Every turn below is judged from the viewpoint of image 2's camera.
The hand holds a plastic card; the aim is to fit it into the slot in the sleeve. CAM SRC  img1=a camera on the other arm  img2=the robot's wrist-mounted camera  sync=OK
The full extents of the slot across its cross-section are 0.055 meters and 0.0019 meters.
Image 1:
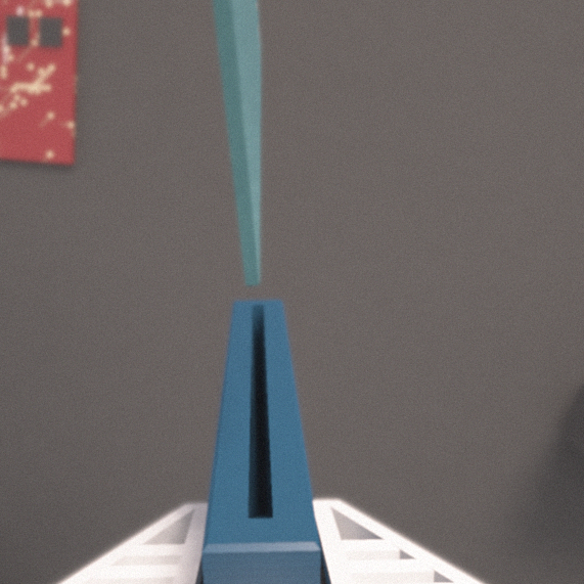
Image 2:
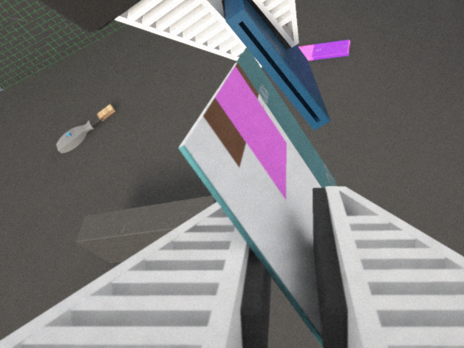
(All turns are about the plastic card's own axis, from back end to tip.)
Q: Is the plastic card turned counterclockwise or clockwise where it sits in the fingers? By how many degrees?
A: counterclockwise, 31°

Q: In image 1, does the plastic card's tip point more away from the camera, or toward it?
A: away

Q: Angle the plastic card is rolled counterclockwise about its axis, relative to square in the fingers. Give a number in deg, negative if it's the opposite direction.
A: 31
